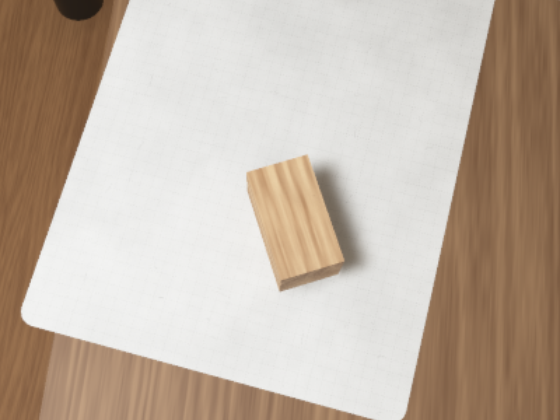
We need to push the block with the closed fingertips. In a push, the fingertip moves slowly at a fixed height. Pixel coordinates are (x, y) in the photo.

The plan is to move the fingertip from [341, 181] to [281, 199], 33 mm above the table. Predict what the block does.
It slides, and turns counterclockwise by about 35° (seen from above).
